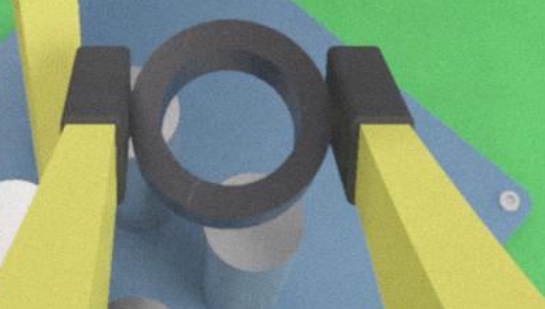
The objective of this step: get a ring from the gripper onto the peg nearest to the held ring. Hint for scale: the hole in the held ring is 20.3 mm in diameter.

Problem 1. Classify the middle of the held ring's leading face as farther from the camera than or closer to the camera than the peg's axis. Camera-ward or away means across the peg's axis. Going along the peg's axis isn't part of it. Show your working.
Leading end at (228, 133), peg at (254, 221)
Gap along the axis ≈ 40.2 mm
Pushed straight on, it lands at (219, 205)
Its miss has a component of 9.9 px farther from the camera
Scale that way ≈ 5.21 px/mm
Offset = 9.9 / 5.21 = 1.9 mm
Final answer: farther
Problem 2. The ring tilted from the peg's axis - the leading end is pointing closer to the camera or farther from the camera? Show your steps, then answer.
If it were straight, the ring would be seen about 19° from end-on
It's seen about 14° from end-on
Its top leans 19 - 14 = 5° closer to the camera, so its leading end points farther from the camera
Final answer: farther
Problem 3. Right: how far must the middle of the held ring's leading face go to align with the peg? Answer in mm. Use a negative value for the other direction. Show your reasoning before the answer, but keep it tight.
Leading end at (228, 133), peg at (254, 221)
Gap along the axis ≈ 40.2 mm
Pushed straight on, it lands at (219, 205)
Its miss has a component of 36.5 px left
Scale that way ≈ 5.37 px/mm
Offset = 36.5 / 5.37 = 6.8 mm
Final answer: +6.8
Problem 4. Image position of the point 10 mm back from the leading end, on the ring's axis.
(230, 117)
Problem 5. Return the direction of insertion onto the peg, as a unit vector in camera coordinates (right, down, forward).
[0.01, 0.39, 0.92]
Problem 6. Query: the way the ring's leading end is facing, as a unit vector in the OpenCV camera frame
[0.01, 0.30, 0.95]
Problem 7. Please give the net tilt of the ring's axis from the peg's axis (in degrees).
6 degrees
